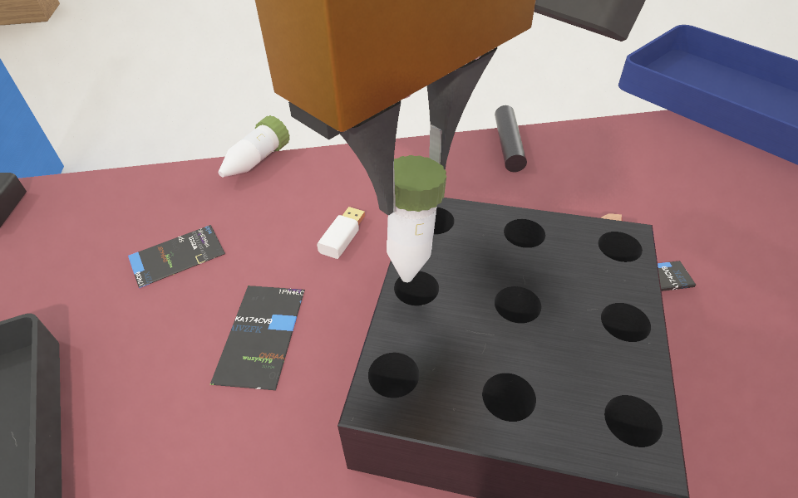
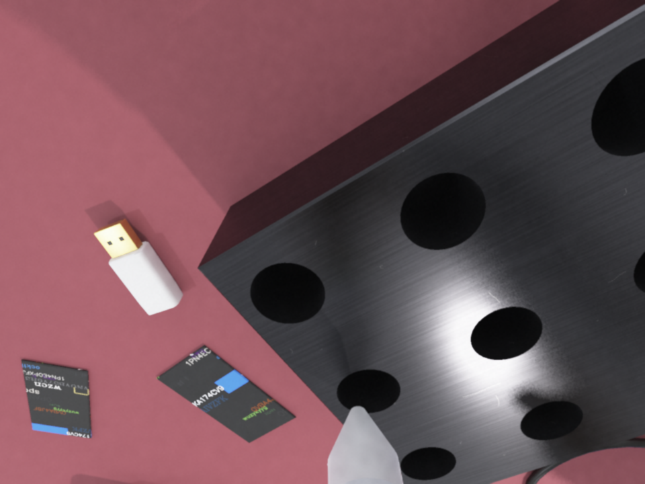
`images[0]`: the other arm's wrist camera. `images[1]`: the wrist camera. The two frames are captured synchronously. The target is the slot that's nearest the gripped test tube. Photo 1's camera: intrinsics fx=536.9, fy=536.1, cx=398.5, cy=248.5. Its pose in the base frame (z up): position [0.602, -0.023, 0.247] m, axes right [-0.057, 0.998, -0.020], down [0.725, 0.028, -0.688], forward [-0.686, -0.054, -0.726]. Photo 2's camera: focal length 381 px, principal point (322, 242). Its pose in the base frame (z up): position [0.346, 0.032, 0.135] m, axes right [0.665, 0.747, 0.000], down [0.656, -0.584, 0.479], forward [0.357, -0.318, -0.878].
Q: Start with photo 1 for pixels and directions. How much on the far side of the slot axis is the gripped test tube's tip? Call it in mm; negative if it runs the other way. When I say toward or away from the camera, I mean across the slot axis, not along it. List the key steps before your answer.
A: Photo 1: leading end at (406, 278), slot at (416, 287)
Photo 2: leading end at (357, 411), slot at (368, 392)
Let g be the gap along the axis, d the offset away from photo 1's camera, and s the offset to the right in photo 1
s ≈ -4.7 mm
In photo 1 it looks 4.4 mm out along the axis: 0.63 g + 0.77 d + 0.01 s = 4.4
In photo 2 it looks 5.7 mm out along the axis: 0.77 g - 0.52 d - 0.37 s = 5.7
Solving: g = 5.8 mm, d = 1.0 mm
=> +1.0

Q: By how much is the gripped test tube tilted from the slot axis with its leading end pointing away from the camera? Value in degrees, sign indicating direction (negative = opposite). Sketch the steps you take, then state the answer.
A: Leading end at (406, 278)
50 mm back along its center line: (413, 194)
If it were straight, that would be at (405, 200)
The difference has a component of 5.8 px further from the camera
At about 1.59 px/mm, that's 5.8 / 1.59 = 3.6 mm
Its rear end leans asin(3.6 / 50) = 4° that way, so its leading end points nearer to the camera
=> -4

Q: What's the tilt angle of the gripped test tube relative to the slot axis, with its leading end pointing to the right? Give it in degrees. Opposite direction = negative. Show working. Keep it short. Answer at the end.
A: Leading end at (406, 278)
50 mm back along its center line: (413, 194)
If it were straight, that would be at (405, 200)
The difference has a component of 7.8 px to the right
At about 2.42 px/mm, that's 7.8 / 2.42 = 3.2 mm
Its rear end leans asin(3.2 / 50) = 4° that way, so its leading end points to the left
=> -4

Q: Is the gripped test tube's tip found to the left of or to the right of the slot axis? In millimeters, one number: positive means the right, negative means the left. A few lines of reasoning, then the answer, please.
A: Leading end at (406, 278), slot at (416, 287)
Gap along the axis ≈ 5.8 mm
Pushed straight in, it lands at (406, 286)
Its miss has a component of 9.6 px to the left
Scale that way ≈ 2.06 px/mm
Offset = 9.6 / 2.06 = 4.7 mm
=> -4.7
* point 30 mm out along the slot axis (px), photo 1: (416, 245)
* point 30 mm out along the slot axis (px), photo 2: (380, 482)
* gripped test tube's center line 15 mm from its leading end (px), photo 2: (361, 452)
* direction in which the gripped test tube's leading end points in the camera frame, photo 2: [0.00, -0.39, 0.92]
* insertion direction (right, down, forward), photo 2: [0.00, -0.48, 0.88]
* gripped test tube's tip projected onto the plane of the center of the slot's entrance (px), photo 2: (356, 397)

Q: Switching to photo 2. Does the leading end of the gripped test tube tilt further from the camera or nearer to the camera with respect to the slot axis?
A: further

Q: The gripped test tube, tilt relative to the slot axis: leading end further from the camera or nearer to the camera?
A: further

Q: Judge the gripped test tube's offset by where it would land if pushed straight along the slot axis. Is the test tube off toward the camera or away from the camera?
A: away from the camera
